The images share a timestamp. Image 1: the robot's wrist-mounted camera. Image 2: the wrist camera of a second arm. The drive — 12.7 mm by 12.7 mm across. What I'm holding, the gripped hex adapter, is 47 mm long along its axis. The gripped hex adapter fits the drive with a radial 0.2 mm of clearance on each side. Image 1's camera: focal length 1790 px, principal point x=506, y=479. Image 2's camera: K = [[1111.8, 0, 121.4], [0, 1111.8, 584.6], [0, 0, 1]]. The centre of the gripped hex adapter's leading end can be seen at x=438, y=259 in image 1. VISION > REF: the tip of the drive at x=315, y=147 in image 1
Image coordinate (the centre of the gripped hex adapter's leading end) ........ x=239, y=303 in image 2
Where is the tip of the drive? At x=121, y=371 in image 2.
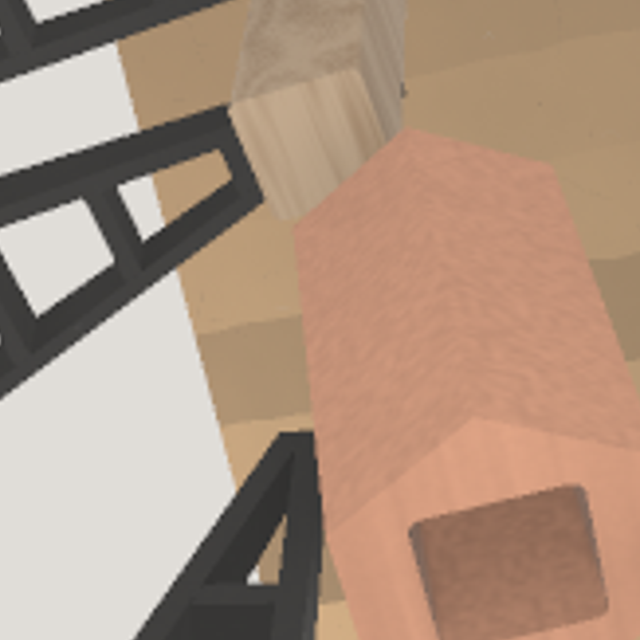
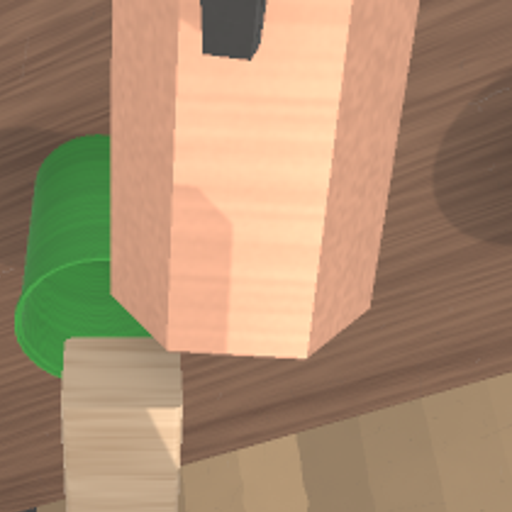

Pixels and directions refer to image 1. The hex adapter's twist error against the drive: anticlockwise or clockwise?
The twist error is clockwise.

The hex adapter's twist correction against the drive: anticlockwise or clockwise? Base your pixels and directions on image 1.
The twist correction is anticlockwise.
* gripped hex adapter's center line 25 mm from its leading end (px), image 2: x=258, y=59

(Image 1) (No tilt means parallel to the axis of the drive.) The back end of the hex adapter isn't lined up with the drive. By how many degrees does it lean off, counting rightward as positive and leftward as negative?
+6.4°

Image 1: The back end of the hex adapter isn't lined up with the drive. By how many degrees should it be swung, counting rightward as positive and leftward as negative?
-6.4°
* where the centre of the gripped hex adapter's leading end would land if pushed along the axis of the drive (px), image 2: x=236, y=331

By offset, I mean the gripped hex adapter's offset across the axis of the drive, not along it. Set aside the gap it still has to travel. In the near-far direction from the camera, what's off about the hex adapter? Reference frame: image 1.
It's too far from the camera.

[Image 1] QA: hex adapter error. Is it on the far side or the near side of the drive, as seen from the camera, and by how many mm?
Far side, 9.1 mm

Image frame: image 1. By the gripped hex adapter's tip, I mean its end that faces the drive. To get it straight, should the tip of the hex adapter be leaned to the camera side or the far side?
Lean it 2.0° to the camera side.

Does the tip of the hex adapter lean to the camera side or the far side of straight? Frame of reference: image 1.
It leans to the far side, by 2.0°.

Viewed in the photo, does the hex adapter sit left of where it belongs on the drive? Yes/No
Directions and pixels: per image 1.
No

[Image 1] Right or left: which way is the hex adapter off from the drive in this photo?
It's off to the right.
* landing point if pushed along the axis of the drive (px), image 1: x=437, y=240
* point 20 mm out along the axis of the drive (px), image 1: x=303, y=258
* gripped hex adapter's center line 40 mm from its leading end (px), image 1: x=498, y=514
